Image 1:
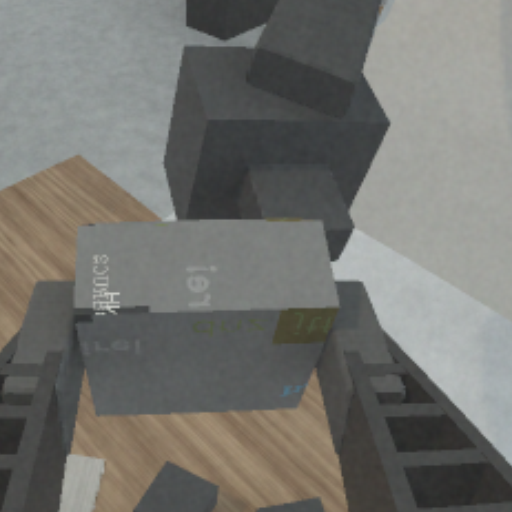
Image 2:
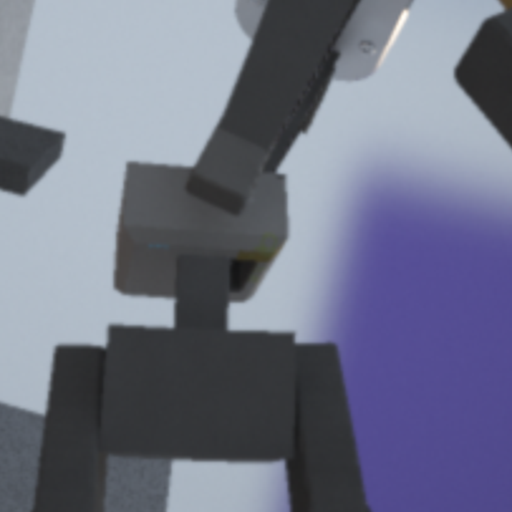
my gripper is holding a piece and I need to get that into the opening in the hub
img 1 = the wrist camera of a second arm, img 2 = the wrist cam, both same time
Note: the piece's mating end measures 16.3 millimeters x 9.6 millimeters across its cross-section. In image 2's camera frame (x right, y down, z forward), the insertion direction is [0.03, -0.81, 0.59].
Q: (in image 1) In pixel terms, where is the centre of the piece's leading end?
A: [305, 247]
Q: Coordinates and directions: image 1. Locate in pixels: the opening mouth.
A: [203, 252]
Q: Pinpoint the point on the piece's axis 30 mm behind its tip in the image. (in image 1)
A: [262, 129]
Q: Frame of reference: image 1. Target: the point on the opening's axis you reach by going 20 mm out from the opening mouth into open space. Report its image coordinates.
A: [195, 160]
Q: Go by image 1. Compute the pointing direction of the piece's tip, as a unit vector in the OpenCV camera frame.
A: [0.18, 0.84, -0.50]
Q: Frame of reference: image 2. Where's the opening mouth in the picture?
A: [222, 275]
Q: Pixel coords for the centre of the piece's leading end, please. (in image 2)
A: [202, 266]
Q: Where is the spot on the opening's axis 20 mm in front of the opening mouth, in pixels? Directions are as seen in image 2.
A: [223, 364]
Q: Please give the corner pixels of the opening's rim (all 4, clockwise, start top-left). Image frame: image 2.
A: [204, 258], [256, 261], [239, 291], [191, 288]
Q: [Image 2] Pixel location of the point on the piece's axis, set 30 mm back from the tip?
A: [195, 424]
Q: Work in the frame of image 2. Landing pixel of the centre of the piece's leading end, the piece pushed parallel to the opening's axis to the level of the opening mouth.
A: [202, 238]
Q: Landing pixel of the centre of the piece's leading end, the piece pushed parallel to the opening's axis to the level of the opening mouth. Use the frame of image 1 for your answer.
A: [311, 276]
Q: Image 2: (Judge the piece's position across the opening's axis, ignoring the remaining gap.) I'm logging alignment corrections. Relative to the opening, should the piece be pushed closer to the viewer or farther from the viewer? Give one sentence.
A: It should be pushed farther from the viewer.
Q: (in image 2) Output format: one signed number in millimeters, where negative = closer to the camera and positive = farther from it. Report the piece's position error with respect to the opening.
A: -19
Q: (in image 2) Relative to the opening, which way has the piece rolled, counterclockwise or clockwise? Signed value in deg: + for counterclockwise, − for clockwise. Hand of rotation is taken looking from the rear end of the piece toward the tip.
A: 7
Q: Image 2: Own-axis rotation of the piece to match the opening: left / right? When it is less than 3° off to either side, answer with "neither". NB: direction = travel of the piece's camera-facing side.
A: Right
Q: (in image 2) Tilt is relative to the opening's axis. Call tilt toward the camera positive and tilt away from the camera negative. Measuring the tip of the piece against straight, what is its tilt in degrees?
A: +7°
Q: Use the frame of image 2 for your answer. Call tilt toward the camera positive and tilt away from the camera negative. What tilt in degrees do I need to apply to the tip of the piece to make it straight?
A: -7°
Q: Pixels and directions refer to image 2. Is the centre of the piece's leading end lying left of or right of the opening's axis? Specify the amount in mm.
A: Left, 4 mm
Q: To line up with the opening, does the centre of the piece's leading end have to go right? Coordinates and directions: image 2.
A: Yes
